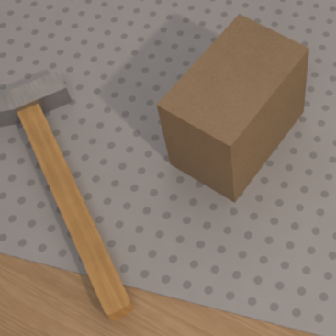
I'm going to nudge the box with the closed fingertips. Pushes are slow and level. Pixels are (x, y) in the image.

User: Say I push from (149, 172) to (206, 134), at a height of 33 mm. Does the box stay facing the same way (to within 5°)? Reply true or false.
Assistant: true
